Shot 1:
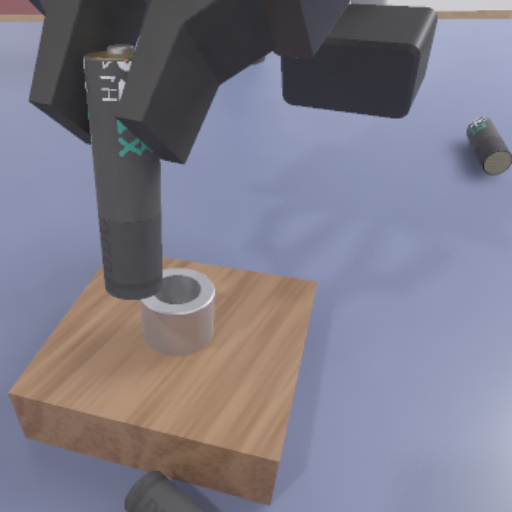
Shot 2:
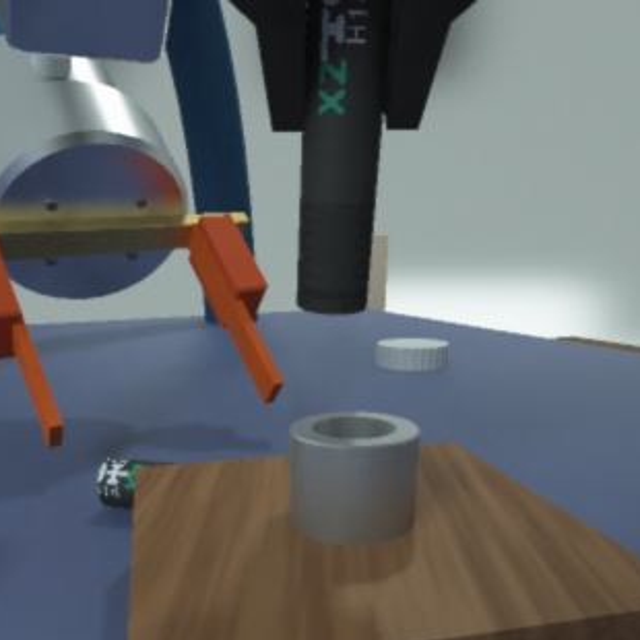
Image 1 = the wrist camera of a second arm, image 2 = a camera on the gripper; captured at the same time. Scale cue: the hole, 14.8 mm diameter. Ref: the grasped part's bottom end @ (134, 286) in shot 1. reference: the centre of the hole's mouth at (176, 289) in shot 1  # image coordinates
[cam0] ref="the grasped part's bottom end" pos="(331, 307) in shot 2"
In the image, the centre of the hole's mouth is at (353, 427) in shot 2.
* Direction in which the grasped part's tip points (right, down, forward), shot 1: [0.01, 0.80, 0.60]
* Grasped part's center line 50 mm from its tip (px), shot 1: (120, 54)
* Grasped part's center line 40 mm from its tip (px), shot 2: (345, 71)
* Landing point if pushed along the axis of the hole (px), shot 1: (139, 340)
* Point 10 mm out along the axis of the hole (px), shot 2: (355, 370)

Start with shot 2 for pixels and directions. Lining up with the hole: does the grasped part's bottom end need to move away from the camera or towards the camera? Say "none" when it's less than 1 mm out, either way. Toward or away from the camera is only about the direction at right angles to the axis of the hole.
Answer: Towards

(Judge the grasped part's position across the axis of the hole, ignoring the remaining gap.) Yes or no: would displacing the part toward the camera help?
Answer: Yes

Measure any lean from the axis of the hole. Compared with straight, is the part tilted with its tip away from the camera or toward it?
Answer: It's tilted with its tip away from the camera.

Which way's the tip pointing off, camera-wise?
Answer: Away from the camera.

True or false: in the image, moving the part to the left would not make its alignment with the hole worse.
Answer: False
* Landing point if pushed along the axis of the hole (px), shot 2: (330, 396)

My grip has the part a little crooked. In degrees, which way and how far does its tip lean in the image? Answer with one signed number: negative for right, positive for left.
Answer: 3°

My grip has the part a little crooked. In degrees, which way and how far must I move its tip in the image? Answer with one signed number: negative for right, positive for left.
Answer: -3°
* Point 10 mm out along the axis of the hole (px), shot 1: (175, 261)
